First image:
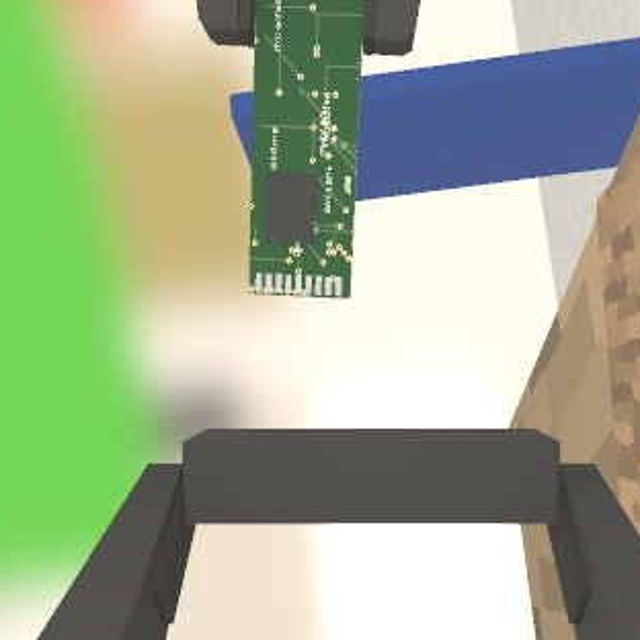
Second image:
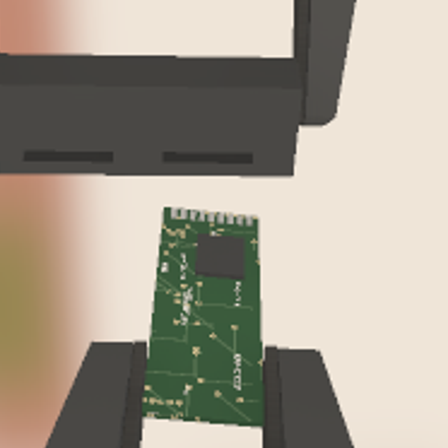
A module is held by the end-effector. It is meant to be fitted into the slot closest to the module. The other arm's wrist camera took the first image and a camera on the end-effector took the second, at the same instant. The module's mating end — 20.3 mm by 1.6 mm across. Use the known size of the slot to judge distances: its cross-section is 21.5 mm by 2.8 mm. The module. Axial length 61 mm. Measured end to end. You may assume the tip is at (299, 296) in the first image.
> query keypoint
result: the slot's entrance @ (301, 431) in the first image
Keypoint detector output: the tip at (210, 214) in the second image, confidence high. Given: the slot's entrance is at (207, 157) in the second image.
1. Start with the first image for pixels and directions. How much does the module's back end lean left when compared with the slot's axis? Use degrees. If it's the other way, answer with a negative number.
-3
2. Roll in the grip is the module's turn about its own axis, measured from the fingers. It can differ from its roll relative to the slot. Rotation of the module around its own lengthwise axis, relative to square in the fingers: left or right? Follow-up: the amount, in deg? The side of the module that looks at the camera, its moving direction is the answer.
Left, 4°
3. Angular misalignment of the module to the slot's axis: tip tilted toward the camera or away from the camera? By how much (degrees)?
0°
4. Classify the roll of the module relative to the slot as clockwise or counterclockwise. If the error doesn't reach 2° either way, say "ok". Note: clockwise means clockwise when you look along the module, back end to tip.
Clockwise
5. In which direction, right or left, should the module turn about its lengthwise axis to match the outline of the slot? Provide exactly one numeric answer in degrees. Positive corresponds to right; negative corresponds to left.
4
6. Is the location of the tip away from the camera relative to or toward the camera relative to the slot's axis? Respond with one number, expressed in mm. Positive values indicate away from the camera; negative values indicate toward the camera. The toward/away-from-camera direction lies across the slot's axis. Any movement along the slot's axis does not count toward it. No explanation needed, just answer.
-2.5
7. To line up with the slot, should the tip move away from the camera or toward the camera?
Away
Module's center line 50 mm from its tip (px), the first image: (309, 21)
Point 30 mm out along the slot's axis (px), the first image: (298, 283)
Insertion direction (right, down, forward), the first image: [0.00, 0.98, 0.20]
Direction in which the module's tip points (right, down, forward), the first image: [-0.06, 0.98, 0.20]
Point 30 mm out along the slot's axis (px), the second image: (212, 230)
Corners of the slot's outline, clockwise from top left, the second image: (162, 152), (253, 153), (252, 163), (162, 162)
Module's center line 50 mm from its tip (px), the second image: (204, 375)
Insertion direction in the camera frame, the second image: [-0.03, -0.71, 0.71]
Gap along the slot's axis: 27.5 mm
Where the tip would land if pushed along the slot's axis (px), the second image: (206, 148)
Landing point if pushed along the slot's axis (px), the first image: (301, 432)
